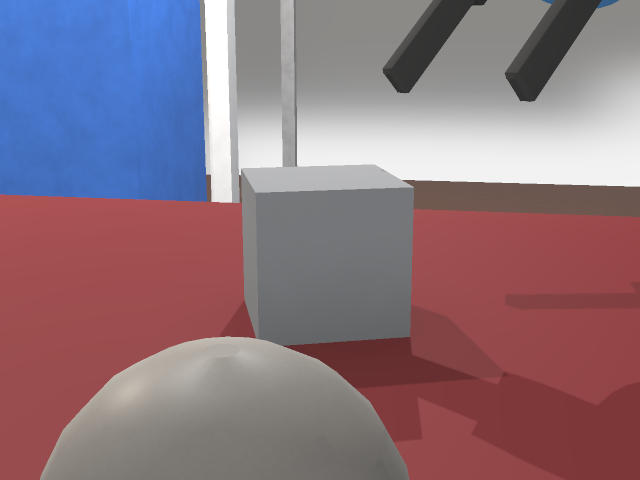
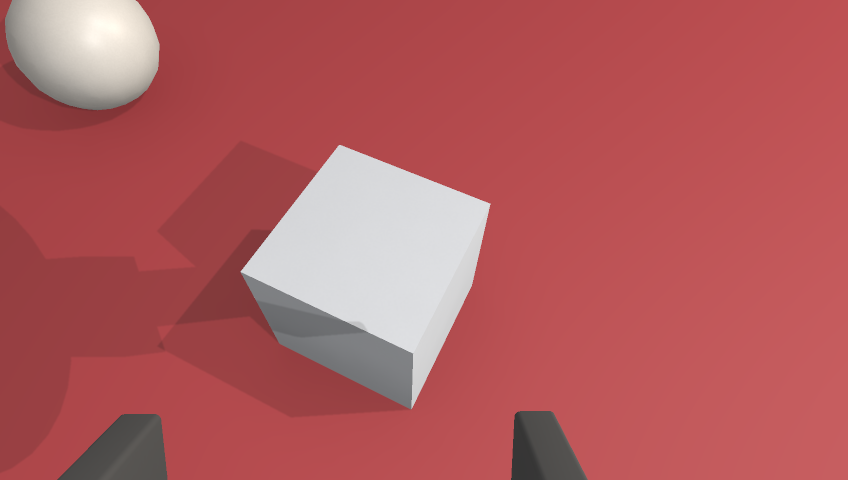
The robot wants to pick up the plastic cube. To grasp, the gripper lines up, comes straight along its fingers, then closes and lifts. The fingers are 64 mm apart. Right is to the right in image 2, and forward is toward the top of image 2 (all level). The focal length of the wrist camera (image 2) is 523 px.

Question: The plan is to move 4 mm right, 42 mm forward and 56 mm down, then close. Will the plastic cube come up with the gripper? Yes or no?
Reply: No
